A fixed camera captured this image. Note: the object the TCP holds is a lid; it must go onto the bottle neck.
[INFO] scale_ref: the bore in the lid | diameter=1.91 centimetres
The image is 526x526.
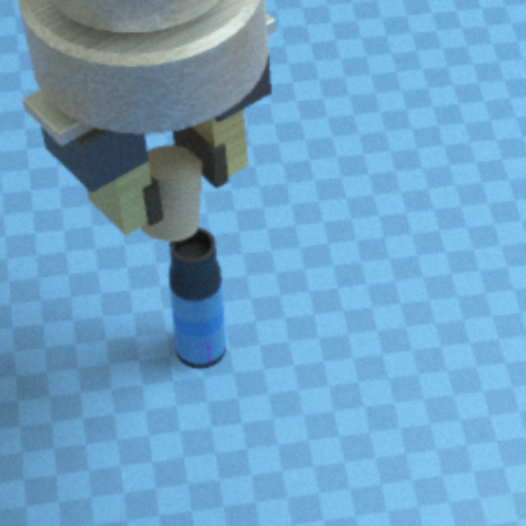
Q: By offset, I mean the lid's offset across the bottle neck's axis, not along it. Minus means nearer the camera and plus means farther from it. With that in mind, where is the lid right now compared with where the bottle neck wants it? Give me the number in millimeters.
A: -17.6 mm
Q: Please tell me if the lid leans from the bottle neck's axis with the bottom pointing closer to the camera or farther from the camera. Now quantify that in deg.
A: Closer, 11°
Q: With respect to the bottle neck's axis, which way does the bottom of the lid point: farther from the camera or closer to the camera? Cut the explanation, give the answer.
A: Closer
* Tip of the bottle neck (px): (192, 243)
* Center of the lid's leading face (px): (168, 222)
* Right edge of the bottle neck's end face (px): (215, 242)
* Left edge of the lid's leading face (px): (137, 222)
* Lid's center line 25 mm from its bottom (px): (170, 168)
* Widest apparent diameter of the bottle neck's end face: 46 px
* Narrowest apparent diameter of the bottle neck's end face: 35 px
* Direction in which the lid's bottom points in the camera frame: [-0.13, 0.73, 0.67]
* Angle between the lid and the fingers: 11°
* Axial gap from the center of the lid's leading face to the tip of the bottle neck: 0.0342 m
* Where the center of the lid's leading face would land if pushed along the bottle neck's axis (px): (173, 280)
